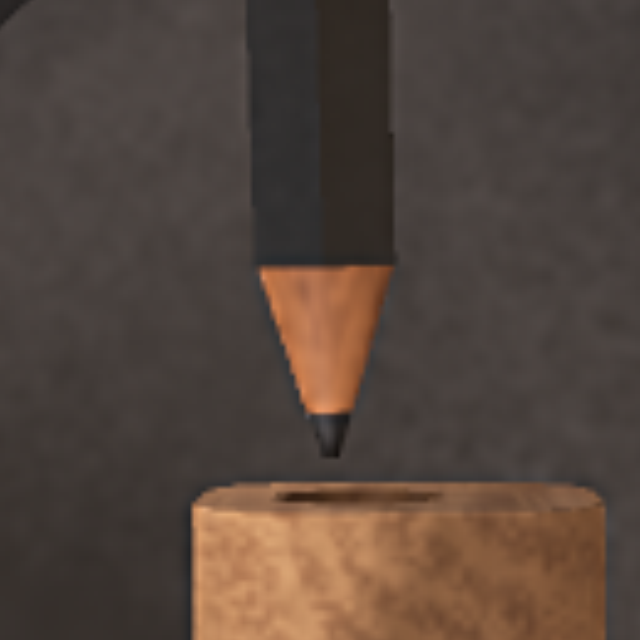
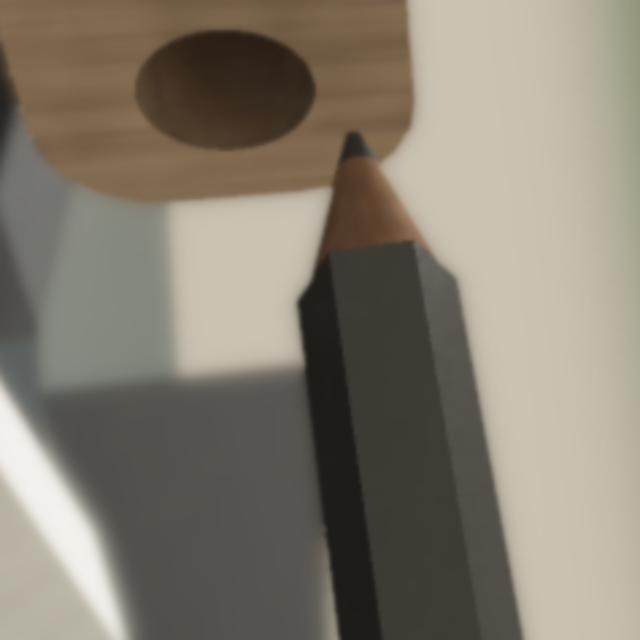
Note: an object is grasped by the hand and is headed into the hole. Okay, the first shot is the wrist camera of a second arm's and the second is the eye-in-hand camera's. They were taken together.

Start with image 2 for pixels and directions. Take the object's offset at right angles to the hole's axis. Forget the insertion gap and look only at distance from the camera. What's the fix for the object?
Move it toward the camera.
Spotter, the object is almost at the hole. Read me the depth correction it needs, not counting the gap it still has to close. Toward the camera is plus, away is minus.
+0.8 mm
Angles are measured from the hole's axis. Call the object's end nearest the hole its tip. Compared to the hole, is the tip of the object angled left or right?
Left.
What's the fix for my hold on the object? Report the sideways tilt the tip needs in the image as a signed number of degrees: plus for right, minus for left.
4.4°
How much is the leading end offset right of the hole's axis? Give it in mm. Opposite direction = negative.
6.9
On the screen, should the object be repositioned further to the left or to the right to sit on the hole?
It should be repositioned further to the left.
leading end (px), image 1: [331, 457]
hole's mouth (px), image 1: [358, 496]
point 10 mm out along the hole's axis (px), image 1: [357, 326]
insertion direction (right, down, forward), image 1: [0.01, 1.00, 0.08]
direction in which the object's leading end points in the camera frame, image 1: [0.03, 0.99, 0.16]
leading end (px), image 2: [353, 135]
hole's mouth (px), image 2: [225, 91]
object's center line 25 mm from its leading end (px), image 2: [413, 527]
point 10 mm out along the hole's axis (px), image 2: [226, 232]
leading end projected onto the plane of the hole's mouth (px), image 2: [351, 98]
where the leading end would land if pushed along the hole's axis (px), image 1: [331, 507]
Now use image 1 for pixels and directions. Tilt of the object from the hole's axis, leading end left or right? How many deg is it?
right, 1.1 degrees
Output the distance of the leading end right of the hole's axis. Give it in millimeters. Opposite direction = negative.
-1.6
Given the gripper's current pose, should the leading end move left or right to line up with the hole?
right
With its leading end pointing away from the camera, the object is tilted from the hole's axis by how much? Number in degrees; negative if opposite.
4.3
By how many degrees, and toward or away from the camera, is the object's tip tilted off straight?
4.3 degrees, away from the camera.
